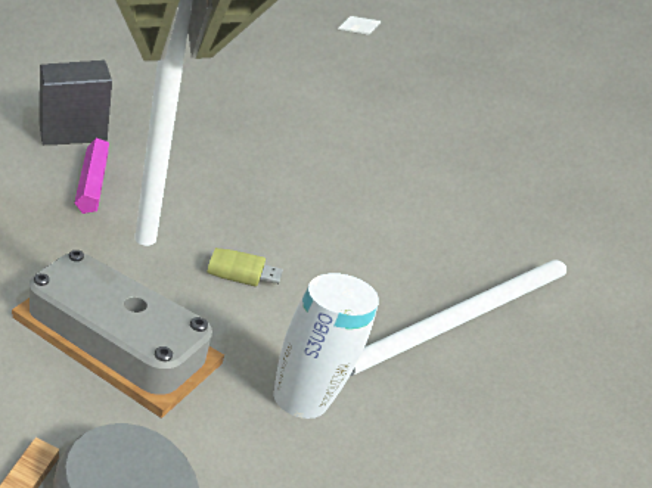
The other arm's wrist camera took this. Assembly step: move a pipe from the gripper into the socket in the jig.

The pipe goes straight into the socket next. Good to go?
Yes. It's lined up and straight, so push it straight in.
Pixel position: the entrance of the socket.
(135, 304)
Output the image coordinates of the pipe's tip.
(145, 239)
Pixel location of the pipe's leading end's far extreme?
(146, 233)
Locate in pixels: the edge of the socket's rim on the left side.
(124, 302)
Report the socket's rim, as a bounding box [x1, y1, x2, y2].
[124, 296, 147, 311]
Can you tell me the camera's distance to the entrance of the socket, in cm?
25.6 cm
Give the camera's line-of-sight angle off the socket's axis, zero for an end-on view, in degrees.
48 degrees
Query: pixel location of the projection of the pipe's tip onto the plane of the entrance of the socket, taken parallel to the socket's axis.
(136, 304)
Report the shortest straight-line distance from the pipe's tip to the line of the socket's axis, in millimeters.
0 mm
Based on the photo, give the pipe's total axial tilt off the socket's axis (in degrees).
2 degrees
